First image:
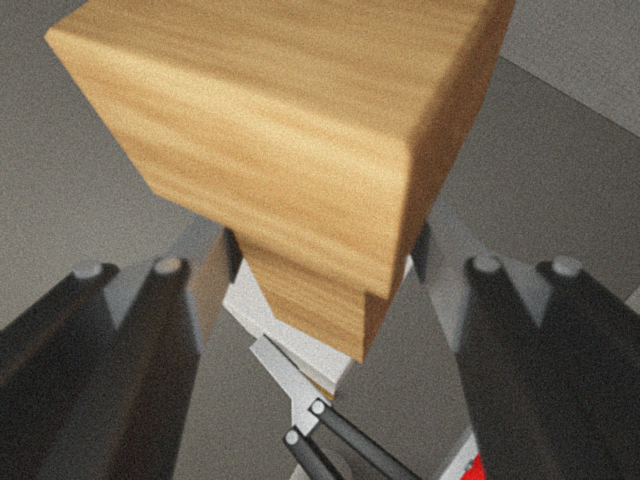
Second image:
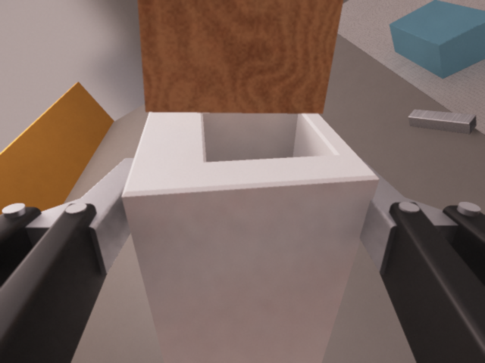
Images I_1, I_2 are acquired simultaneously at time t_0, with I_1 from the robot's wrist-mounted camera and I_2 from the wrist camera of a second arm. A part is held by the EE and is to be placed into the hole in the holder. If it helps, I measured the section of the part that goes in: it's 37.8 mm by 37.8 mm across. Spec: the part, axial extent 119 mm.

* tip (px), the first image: [340, 298]
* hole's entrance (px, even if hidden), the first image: [325, 263]
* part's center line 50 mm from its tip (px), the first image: [333, 230]
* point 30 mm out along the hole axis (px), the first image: [325, 237]
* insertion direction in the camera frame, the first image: [0.00, 0.41, 0.91]
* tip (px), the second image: [223, 95]
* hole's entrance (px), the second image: [260, 129]
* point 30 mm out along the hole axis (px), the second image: [265, 35]
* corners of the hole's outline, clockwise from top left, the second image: [202, 111], [298, 108], [336, 153], [206, 160]
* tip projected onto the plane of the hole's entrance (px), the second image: [224, 155]
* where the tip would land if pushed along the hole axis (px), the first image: [338, 309]
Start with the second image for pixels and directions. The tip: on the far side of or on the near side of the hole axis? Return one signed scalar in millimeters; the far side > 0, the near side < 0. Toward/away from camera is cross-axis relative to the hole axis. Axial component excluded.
-18.7
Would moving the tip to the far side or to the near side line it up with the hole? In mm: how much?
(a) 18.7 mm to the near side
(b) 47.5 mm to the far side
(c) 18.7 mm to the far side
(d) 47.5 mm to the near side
c
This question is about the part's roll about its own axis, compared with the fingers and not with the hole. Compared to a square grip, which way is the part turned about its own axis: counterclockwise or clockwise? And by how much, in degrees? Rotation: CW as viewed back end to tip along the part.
clockwise, 29°
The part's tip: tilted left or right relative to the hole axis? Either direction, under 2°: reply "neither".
left
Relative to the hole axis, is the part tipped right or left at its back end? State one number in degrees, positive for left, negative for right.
-3
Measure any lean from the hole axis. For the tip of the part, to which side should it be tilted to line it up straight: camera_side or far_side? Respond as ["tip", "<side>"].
["tip", "far_side"]
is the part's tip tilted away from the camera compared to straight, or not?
no
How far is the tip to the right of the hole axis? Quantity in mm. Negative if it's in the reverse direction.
-11.4
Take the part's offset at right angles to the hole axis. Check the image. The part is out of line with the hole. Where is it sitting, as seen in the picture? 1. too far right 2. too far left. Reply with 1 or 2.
2
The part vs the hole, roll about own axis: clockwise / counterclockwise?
counterclockwise
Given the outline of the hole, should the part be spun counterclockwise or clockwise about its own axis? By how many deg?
clockwise, 7°
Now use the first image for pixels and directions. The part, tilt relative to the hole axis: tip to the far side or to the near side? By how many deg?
near side, 7°
